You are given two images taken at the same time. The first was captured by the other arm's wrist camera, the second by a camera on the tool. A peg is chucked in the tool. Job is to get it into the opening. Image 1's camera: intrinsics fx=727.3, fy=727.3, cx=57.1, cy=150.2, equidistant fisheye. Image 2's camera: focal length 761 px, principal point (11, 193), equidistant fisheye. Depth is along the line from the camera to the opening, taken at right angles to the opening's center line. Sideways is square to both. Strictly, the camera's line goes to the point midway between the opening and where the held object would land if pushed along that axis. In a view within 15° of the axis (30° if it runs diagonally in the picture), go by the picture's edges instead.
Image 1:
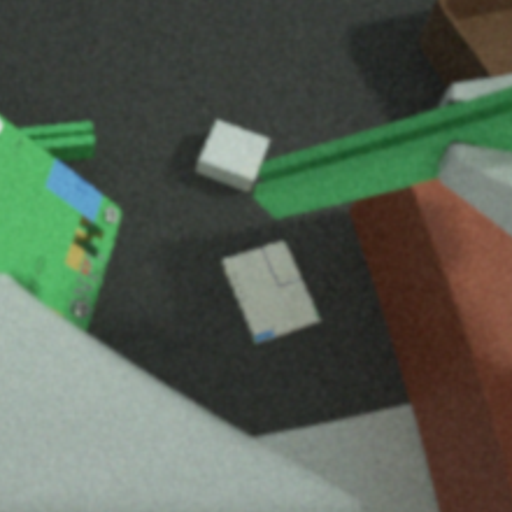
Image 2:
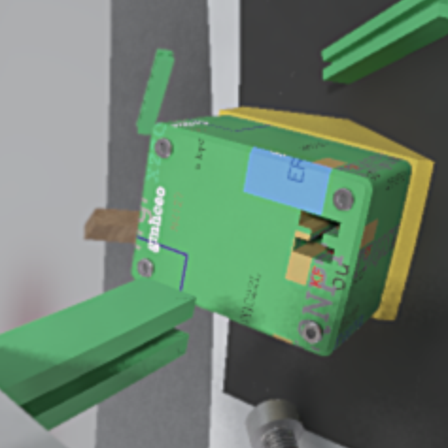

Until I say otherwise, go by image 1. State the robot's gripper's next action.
It's lined up and straight, so push it straight in.
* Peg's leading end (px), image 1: (267, 190)
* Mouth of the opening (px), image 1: (89, 236)
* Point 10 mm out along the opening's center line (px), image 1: (113, 230)
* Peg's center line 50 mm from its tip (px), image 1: (464, 136)
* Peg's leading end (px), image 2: (165, 314)
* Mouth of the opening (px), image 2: (316, 237)
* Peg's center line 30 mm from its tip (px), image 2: (34, 377)
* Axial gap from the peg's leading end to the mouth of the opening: 62.8 mm
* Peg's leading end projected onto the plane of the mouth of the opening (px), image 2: (316, 237)
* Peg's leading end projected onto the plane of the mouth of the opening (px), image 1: (89, 237)
